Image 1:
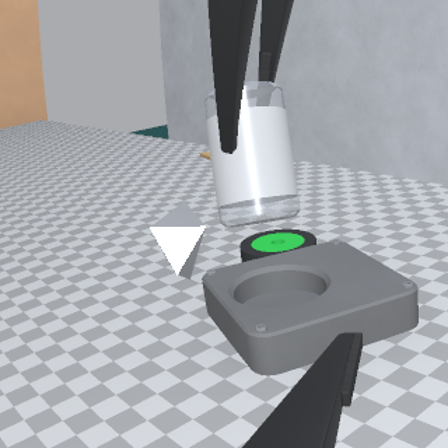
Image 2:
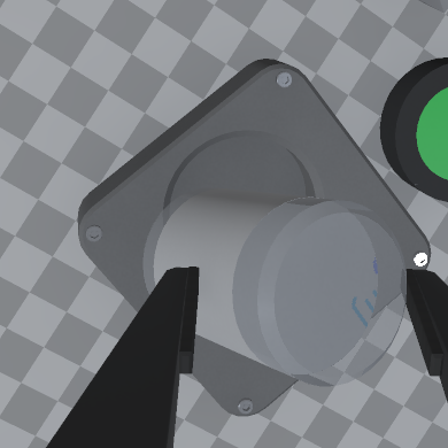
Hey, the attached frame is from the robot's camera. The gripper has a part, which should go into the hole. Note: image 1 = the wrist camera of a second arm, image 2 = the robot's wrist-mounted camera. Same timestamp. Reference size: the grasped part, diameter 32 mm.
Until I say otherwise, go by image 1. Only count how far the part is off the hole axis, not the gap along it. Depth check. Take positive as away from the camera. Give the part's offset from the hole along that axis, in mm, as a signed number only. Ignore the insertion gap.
-16.0
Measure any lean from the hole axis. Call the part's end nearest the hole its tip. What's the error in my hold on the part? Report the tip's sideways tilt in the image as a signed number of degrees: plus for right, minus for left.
3.5°
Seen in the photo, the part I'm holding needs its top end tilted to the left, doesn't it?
No
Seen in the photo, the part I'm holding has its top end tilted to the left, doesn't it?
Yes
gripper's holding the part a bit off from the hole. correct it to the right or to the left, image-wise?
to the right
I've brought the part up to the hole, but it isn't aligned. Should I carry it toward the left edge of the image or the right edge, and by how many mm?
The right edge, 4.7 mm
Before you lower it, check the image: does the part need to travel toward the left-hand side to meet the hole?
No
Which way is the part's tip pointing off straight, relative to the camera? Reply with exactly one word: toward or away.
toward
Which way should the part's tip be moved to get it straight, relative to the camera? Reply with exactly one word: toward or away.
away
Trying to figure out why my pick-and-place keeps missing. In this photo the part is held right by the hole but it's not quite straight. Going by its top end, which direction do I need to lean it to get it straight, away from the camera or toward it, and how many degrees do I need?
Toward the camera, 20.3°
